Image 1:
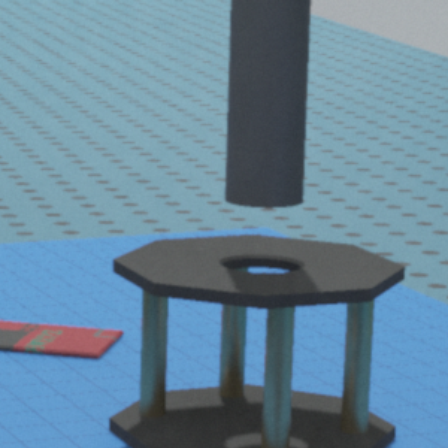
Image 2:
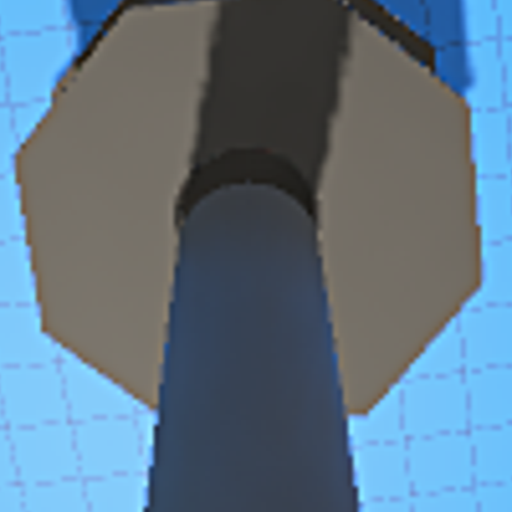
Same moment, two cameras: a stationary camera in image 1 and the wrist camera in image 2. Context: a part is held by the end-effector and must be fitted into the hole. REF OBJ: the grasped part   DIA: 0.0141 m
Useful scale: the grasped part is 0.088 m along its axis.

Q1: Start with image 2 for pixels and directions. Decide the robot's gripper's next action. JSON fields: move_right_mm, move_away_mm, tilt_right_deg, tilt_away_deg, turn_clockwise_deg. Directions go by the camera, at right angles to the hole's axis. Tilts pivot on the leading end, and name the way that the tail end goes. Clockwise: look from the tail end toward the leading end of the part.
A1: {"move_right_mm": -0.1, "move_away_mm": 0.1, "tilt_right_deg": 0, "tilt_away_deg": 0, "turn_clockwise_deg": 0}
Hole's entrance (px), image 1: [261, 263]
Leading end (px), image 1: [263, 200]
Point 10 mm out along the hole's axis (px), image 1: [263, 209]
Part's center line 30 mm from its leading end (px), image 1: [269, 33]
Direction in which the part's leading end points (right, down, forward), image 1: [-0.01, 0.97, 0.25]
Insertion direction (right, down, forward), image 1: [-0.01, 0.97, 0.25]
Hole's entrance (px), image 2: [247, 216]
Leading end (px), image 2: [248, 250]
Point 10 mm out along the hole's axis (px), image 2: [247, 246]
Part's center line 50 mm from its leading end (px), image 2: [252, 492]
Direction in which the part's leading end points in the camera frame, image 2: [-0.01, -0.20, 0.98]
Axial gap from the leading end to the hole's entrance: 1.16 cm
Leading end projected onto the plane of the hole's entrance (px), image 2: [248, 215]
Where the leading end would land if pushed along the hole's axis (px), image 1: [261, 263]
